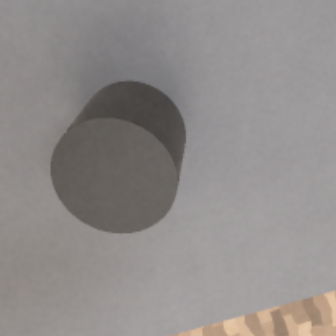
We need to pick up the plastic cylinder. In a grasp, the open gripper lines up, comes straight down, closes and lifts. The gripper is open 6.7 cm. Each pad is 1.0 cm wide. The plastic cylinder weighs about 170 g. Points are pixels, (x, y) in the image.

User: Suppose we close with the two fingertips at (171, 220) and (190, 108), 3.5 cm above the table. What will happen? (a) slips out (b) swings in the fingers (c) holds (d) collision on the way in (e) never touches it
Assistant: a
